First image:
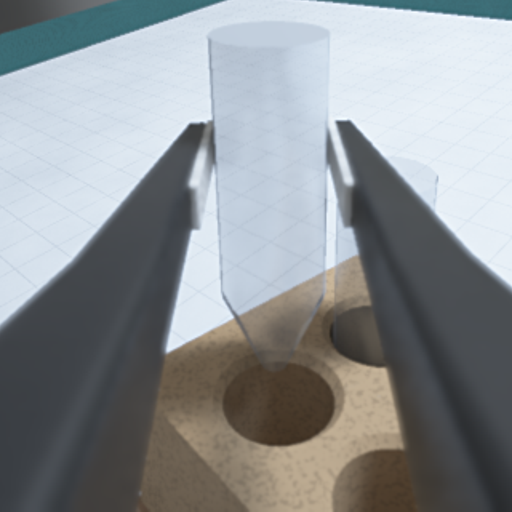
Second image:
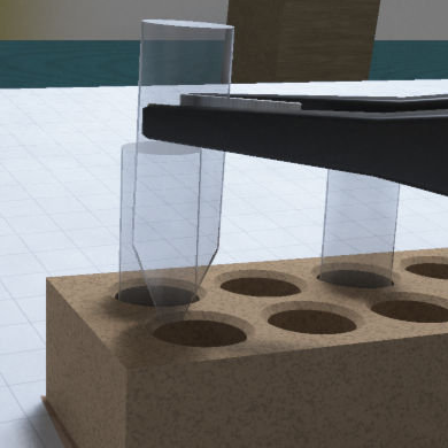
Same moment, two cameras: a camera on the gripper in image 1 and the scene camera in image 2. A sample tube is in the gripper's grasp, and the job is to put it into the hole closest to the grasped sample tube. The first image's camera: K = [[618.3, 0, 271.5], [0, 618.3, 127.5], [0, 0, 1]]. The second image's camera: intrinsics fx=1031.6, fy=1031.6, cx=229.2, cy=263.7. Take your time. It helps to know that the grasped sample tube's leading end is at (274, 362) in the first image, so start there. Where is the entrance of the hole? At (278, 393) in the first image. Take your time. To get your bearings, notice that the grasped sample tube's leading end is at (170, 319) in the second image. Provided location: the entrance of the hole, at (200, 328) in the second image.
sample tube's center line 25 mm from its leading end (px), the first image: (272, 270)
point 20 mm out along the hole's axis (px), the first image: (277, 316)
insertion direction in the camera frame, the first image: [0.01, 0.94, 0.33]
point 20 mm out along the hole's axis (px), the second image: (203, 255)
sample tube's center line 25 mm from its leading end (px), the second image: (176, 228)
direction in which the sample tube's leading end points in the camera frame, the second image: [-0.07, 0.96, 0.28]
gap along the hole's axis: 1.4 mm
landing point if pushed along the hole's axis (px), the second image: (170, 324)
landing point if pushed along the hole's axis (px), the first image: (274, 367)
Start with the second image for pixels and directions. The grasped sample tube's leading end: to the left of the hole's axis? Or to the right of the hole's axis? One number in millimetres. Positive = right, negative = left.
-7.9
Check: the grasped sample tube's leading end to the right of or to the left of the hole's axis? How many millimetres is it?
7.9 mm left
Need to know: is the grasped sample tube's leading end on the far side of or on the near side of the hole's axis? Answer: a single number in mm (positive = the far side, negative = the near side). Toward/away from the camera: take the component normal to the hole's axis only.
1.7
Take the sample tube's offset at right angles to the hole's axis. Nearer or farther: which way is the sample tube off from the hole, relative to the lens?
Farther
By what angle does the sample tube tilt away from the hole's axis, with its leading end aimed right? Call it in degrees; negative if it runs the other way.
-1
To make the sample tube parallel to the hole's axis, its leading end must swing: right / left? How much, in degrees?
1° right
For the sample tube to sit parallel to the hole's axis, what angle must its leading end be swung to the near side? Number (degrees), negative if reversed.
0
